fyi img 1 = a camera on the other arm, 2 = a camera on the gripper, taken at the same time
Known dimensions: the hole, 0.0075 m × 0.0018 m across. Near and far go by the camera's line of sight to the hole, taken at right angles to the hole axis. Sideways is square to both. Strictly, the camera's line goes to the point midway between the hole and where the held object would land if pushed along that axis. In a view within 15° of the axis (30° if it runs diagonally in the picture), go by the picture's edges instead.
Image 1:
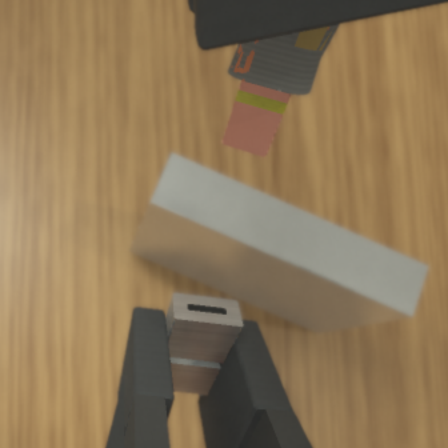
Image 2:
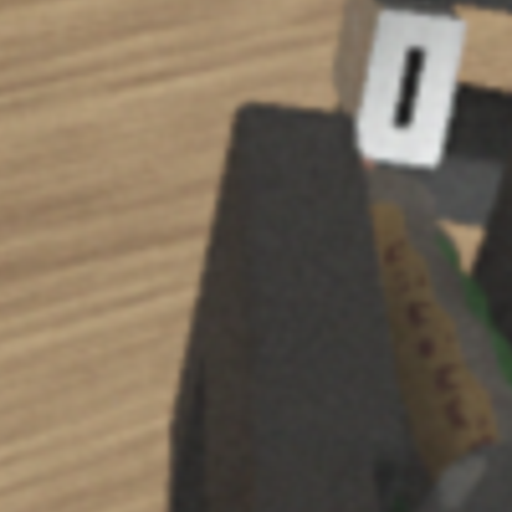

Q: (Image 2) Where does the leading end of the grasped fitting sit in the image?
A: (338, 195)

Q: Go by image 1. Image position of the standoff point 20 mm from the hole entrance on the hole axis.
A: (243, 215)

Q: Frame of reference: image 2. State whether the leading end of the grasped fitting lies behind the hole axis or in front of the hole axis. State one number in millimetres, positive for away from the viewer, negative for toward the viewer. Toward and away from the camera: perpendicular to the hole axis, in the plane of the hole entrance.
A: -3.2

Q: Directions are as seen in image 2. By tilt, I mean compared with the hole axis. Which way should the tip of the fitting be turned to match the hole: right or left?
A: Right

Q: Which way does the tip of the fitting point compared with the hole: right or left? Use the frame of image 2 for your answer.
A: Left

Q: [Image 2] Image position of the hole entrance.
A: (409, 89)

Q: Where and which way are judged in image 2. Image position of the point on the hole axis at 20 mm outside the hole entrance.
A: (446, 168)

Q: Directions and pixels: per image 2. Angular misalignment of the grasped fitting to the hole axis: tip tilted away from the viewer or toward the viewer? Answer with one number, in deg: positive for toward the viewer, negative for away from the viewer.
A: 1.2

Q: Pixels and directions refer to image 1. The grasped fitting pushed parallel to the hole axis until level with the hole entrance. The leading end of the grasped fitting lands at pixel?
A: (198, 279)

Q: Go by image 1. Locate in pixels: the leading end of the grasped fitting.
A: (244, 149)

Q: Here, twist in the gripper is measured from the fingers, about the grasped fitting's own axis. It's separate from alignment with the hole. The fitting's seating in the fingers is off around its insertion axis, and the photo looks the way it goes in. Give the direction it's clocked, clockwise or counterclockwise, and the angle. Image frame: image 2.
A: clockwise, 21.7°

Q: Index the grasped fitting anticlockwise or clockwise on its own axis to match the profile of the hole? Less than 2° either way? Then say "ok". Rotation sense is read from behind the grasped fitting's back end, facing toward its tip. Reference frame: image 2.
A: Anticlockwise

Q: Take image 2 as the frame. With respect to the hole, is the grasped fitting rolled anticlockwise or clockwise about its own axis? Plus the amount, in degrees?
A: Clockwise, 21.7°

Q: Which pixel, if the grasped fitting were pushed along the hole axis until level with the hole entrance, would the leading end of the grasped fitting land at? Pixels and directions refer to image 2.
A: (309, 86)

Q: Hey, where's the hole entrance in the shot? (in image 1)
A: (207, 309)

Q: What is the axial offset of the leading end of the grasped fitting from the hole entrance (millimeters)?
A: 26.4 mm

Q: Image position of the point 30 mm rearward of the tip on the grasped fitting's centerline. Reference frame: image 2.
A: (417, 404)

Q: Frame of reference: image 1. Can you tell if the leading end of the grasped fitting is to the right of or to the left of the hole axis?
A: Left

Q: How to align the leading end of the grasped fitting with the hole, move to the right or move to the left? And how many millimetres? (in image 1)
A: Right, 3.4 mm
